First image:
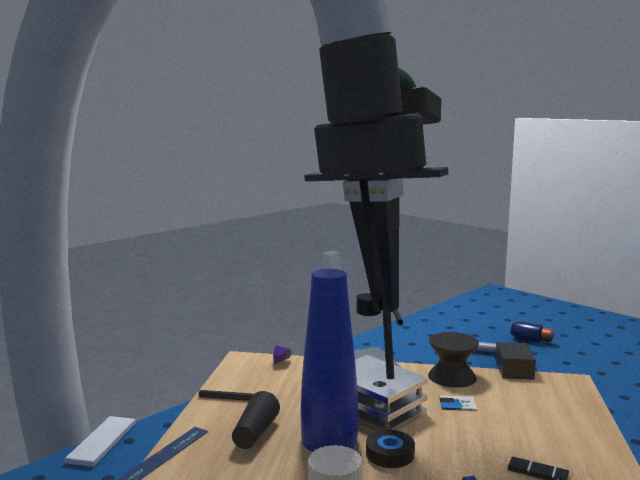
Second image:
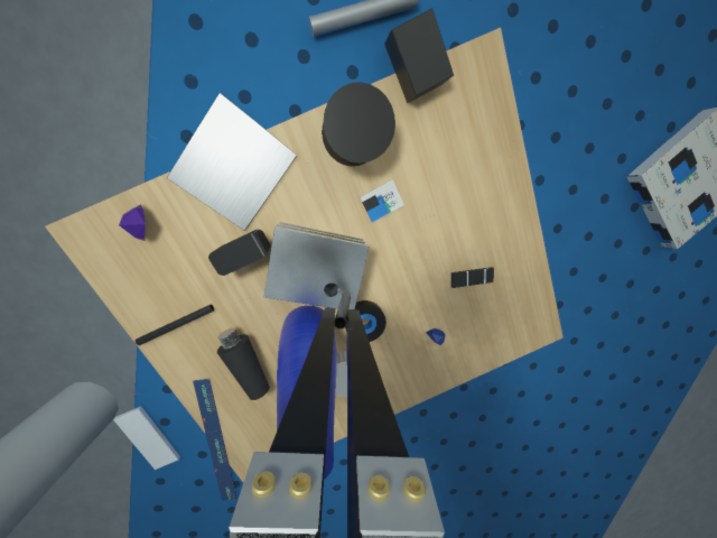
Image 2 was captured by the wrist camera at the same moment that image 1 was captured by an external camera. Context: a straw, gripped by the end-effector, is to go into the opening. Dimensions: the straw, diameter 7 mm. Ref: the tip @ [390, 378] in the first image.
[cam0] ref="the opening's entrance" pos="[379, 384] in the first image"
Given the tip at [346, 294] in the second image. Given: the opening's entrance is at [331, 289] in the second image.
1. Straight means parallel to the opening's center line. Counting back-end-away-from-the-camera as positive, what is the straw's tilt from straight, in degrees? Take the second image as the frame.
-9.9 degrees
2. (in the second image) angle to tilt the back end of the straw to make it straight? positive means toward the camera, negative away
-9.9°
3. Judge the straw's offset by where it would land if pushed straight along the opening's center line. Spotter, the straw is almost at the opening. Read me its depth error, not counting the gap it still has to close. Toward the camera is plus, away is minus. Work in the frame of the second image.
-4 mm
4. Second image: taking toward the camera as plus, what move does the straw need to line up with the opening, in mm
+4 mm
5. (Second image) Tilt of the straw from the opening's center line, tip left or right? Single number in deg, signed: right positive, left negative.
7.0
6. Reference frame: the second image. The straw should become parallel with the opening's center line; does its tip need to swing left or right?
Left
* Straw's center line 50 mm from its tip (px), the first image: [387, 320]
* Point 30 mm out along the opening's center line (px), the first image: [380, 352]
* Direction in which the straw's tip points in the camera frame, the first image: [0.06, 1.00, 0.02]
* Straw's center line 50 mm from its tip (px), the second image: [342, 312]
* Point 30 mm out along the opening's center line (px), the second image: [334, 304]
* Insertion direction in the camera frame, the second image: [-0.14, -0.28, 0.95]
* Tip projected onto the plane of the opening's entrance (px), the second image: [345, 291]
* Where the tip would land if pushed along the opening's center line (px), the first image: [390, 387]
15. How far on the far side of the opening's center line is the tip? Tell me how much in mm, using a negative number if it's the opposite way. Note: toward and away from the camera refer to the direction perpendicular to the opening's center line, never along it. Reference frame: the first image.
-6
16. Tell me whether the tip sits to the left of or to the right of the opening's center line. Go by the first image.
Right
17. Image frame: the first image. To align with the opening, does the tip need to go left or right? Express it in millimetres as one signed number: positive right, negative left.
-9
